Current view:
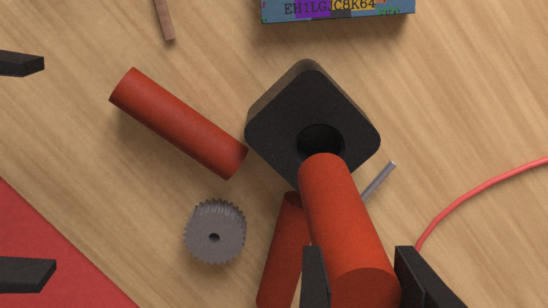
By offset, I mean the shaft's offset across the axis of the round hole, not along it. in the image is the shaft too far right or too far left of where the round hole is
too far left
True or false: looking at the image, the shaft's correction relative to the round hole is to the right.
True
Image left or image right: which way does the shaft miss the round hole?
Image left
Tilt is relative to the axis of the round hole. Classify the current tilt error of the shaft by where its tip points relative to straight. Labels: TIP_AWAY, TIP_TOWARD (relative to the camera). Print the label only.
TIP_TOWARD
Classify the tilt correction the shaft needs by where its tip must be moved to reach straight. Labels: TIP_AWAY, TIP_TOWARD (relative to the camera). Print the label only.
TIP_AWAY
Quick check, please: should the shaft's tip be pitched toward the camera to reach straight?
No
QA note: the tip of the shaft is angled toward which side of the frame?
Left
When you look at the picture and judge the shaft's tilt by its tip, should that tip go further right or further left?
The tip should go further right.
